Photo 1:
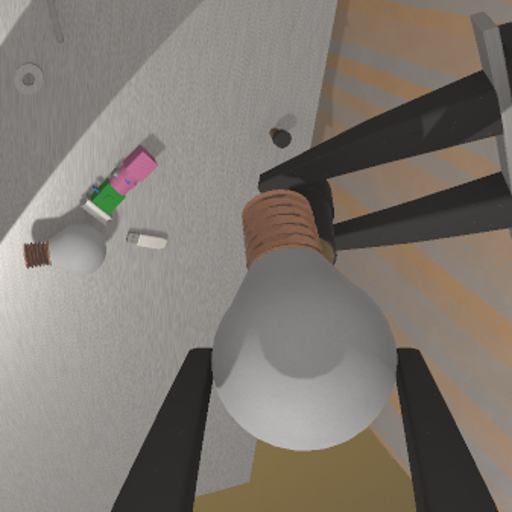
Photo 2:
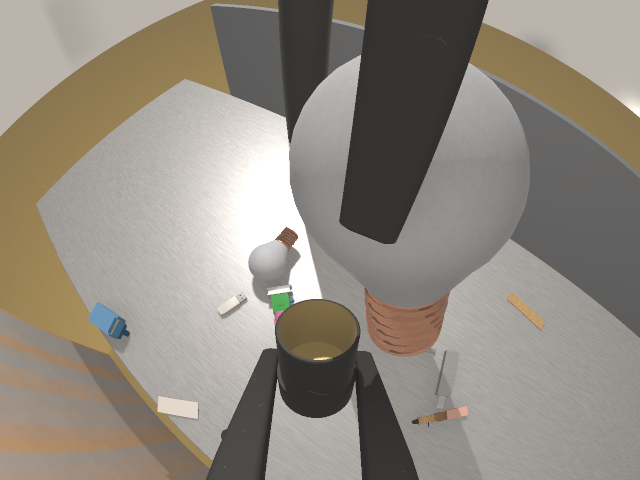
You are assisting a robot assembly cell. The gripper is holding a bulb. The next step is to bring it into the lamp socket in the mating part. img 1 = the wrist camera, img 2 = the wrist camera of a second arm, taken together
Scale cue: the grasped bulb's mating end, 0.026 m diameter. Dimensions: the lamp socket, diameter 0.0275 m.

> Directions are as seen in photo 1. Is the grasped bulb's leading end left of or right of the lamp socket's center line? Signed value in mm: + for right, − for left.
-8.7
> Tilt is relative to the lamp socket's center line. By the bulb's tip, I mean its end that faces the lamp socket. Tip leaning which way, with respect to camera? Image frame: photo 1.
Toward the camera.
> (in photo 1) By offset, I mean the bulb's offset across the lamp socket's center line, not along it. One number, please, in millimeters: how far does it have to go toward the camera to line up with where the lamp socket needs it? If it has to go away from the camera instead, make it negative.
-28.3 mm
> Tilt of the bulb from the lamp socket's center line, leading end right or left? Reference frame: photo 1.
Left
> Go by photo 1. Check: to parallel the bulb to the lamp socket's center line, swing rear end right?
No
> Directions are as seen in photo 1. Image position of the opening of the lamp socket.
(300, 258)
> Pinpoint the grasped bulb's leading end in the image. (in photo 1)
(276, 212)
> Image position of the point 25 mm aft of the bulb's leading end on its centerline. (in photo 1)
(286, 269)
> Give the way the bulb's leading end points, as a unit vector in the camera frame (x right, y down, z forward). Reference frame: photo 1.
[-0.18, -0.70, 0.69]
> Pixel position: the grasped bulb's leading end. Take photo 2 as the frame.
(404, 326)
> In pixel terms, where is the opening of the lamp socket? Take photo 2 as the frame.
(317, 327)
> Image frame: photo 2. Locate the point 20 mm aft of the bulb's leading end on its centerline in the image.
(407, 286)
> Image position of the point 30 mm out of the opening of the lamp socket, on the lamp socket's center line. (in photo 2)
(319, 258)
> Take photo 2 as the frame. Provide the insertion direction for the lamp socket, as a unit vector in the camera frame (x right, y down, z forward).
[-0.02, 0.84, 0.55]
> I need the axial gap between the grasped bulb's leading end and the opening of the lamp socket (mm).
4.1
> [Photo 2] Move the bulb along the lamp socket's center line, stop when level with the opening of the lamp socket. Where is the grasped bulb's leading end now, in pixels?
(401, 333)
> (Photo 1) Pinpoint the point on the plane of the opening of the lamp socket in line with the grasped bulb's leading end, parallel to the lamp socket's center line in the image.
(276, 205)
